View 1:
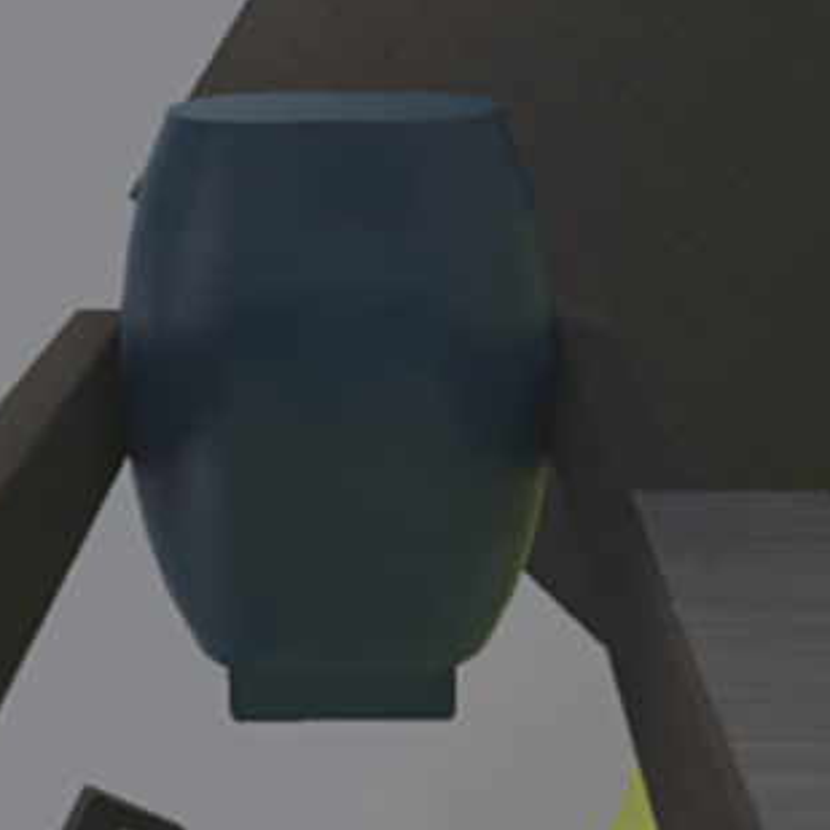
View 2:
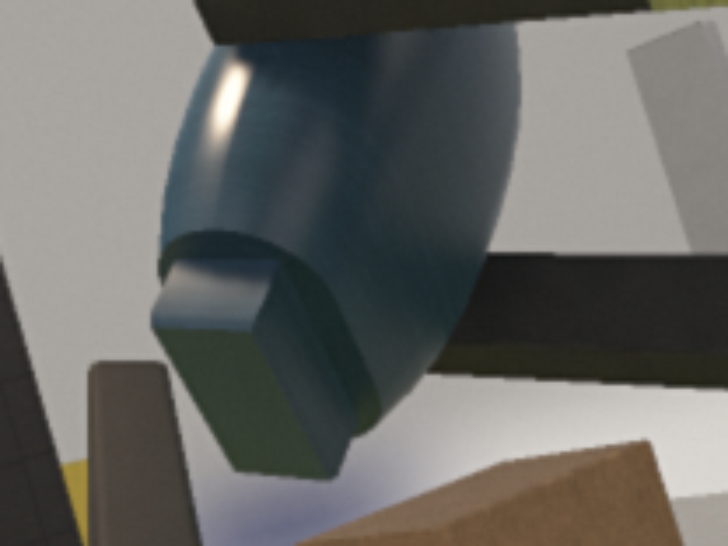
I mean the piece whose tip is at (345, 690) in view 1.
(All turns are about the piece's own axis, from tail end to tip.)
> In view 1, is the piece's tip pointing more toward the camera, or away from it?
away
